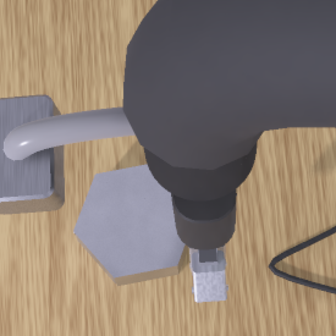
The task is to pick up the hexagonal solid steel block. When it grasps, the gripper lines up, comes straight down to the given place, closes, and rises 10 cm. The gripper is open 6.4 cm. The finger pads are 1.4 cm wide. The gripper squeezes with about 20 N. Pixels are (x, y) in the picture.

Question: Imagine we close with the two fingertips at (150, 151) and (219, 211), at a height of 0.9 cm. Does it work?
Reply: No
